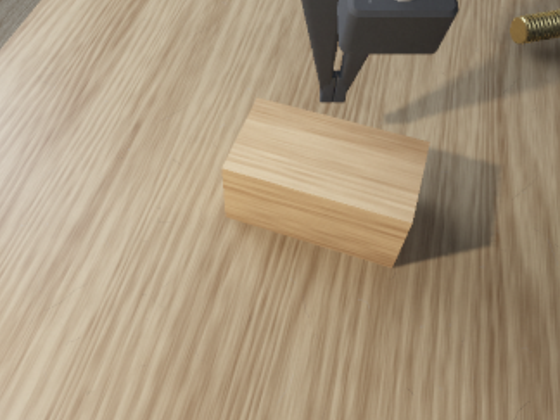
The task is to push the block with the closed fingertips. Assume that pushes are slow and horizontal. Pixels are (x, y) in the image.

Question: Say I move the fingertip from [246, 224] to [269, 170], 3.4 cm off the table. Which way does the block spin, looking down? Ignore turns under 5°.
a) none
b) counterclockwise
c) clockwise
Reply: c
